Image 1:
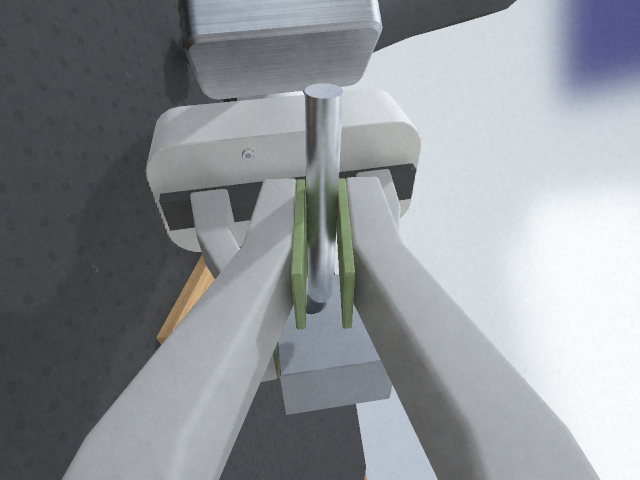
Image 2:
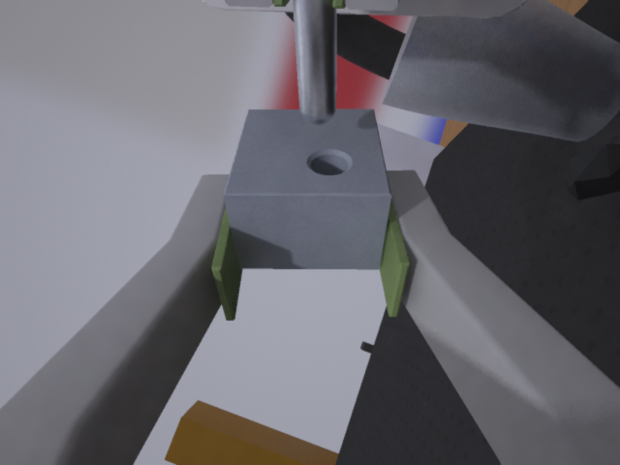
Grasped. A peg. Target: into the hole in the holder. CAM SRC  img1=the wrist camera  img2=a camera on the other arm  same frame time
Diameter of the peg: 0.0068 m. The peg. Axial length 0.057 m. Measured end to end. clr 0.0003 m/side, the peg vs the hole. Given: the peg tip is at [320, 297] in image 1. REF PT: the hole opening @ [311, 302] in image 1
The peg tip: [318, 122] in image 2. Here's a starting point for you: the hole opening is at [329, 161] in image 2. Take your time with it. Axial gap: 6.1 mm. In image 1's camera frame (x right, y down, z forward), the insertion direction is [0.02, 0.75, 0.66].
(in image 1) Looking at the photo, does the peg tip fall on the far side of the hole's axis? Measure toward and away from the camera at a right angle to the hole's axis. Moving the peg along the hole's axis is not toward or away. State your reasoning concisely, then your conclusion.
Image 1: leading end at [320, 297], hole at [311, 302]
Image 2: leading end at [318, 122], hole at [329, 161]
Let g be the gap along the axis, d the offset away from image 1's camera, and s the offset to the right in image 1
s ≈ 2.6 mm
In image 1 it looks 1.1 mm out along the axis: 0.64 g + 0.77 d - 0.01 s = 1.1
In image 2 it looks 7.3 mm out along the axis: 0.83 g - 0.56 d + 0.05 s = 7.3
Solving: g = 6.2 mm, d = -3.7 mm
Answer: no

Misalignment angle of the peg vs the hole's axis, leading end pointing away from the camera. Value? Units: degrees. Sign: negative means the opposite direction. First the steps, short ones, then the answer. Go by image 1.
Leading end at [320, 297]
50 mm back along its center line: [323, 126]
If it were straight, that would be at [315, 124]
The difference has a component of 2.4 px towards the camera
At about 2.34 px/mm, that's 2.4 / 2.34 = 1.0 mm
Its rear end leans asin(1.0 / 50) = 1° that way, so its leading end points away from the camera
Answer: 1

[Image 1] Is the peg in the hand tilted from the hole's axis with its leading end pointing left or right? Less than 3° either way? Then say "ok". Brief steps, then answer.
Leading end at [320, 297]
50 mm back along its center line: [323, 126]
If it were straight, that would be at [315, 124]
The difference has a component of 7.7 px right
At about 5.31 px/mm, that's 7.7 / 5.31 = 1.5 mm
Its rear end leans asin(1.5 / 50) = 2° that way, so its leading end points left
Answer: ok
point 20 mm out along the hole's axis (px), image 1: [308, 251]
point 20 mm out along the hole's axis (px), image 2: [331, 55]
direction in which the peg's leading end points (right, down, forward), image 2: [0.04, 0.73, 0.69]
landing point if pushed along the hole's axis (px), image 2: [318, 150]
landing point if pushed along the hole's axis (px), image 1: [320, 312]

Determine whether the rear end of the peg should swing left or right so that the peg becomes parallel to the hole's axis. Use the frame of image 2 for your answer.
right
